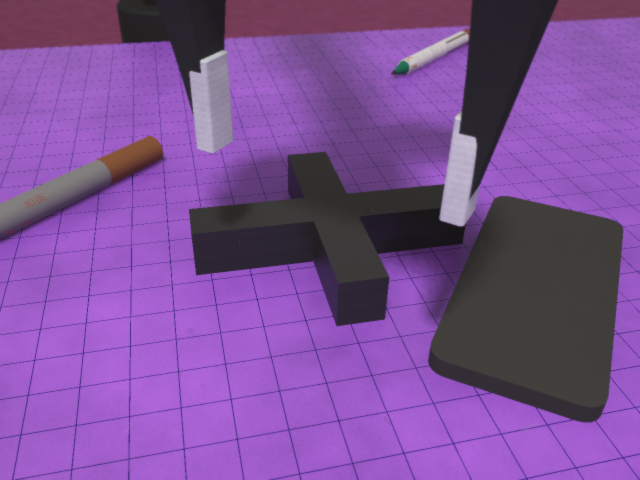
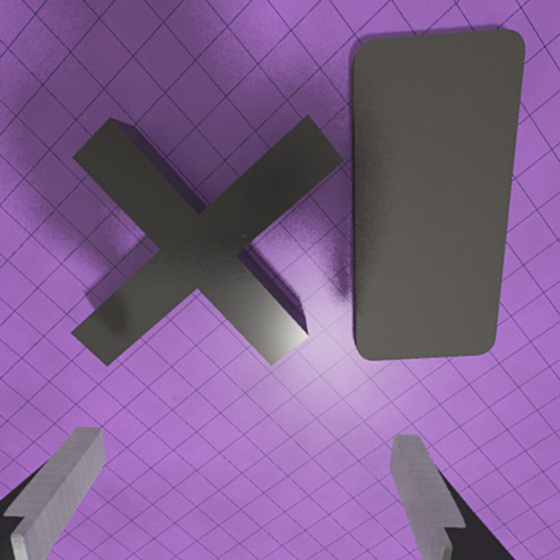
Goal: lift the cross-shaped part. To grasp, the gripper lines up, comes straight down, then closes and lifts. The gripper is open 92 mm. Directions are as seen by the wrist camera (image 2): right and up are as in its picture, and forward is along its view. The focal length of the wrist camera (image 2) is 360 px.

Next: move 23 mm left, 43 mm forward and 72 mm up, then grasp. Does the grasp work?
Yes

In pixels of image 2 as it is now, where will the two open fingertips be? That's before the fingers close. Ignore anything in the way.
[100, 236] and [309, 240]

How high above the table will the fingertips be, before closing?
13 mm
